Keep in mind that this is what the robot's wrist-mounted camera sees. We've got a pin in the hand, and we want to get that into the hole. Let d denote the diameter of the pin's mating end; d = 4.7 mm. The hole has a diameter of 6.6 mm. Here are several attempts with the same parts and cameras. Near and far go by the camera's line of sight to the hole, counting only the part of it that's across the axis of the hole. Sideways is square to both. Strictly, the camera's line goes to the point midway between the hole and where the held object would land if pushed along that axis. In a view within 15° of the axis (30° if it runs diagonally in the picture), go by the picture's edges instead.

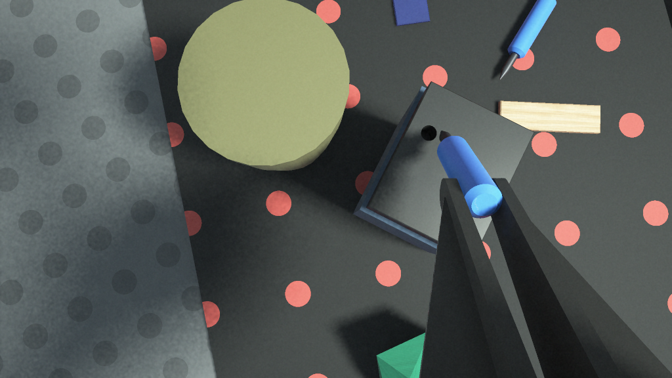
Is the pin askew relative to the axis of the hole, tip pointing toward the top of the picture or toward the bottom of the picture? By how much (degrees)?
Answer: 31° up
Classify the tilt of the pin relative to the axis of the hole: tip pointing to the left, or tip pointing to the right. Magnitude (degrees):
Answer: 0°
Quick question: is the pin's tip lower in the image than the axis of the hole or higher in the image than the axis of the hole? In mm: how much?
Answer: 0.0 mm

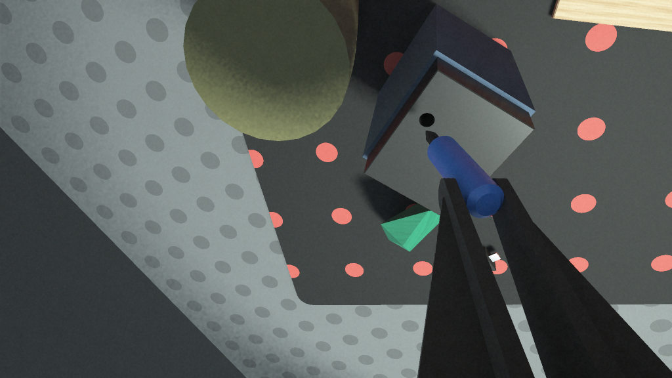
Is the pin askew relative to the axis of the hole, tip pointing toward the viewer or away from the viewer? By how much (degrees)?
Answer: 6° away
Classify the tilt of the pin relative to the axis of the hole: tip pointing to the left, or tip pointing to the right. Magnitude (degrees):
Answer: 17° left
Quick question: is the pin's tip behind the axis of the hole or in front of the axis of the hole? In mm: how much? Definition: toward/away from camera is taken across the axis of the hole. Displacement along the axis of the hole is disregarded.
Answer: 0.0 mm

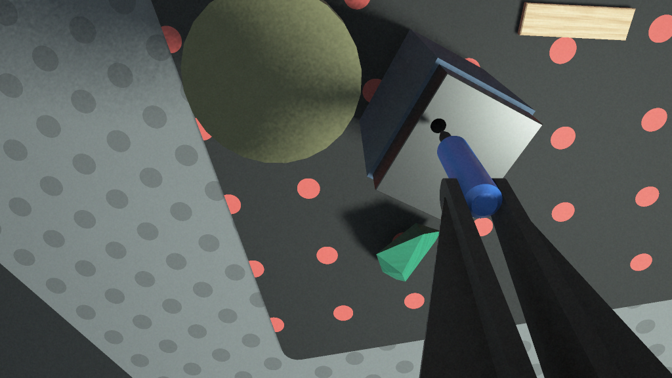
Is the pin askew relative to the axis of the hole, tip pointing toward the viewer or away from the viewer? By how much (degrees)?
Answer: 0°
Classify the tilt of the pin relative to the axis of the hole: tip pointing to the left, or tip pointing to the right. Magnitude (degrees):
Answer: 0°
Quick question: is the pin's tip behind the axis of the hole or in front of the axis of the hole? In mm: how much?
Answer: 0.0 mm

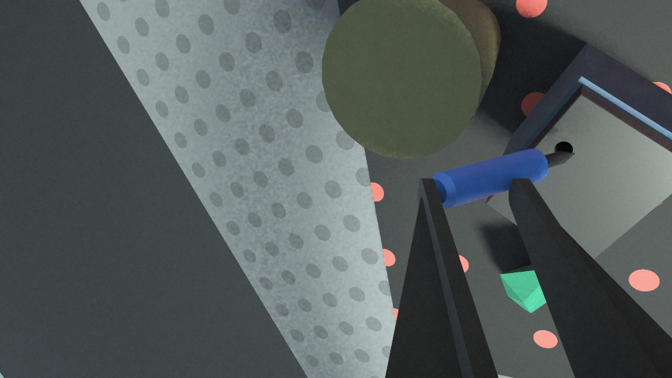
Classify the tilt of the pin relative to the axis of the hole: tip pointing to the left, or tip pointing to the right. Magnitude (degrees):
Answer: 35° right
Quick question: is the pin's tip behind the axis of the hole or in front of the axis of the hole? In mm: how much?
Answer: 3.0 mm in front

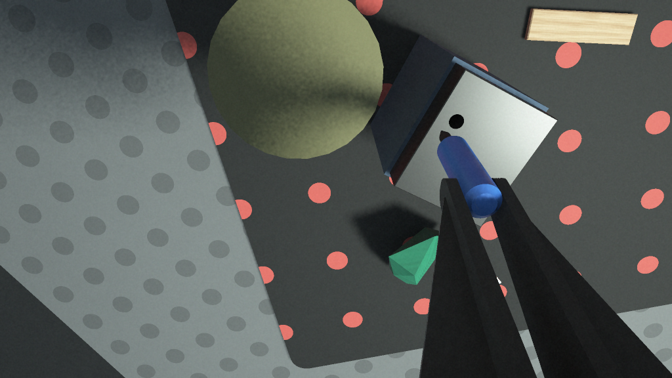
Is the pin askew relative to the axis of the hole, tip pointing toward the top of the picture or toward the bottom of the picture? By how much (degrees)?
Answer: 2° up
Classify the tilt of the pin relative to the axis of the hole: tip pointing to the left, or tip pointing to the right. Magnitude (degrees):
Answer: 1° right
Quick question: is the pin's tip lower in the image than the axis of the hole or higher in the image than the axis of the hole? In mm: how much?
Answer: 0.5 mm lower

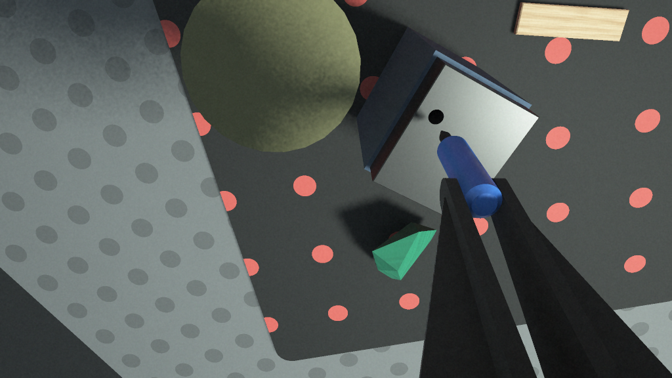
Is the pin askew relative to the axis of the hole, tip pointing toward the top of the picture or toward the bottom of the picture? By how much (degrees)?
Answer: 1° up
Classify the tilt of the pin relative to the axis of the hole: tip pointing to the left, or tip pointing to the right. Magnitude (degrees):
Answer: 0°
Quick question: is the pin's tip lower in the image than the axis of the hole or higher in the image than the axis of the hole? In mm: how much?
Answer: 3.1 mm lower

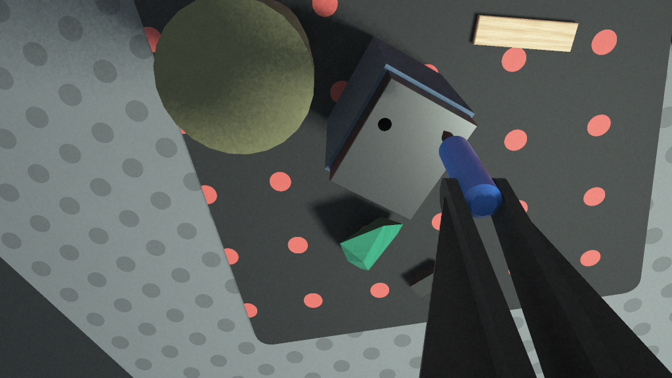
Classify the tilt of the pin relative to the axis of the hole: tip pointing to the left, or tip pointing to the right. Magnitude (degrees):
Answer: 1° right

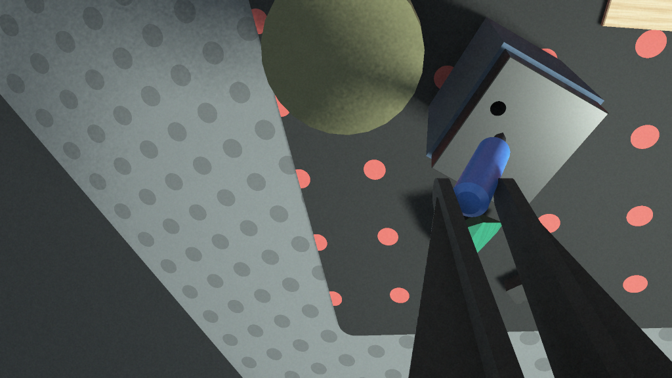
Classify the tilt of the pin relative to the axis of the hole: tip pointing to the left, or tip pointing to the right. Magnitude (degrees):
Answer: 14° right
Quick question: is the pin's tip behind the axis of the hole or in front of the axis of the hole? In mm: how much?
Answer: 3.8 mm behind
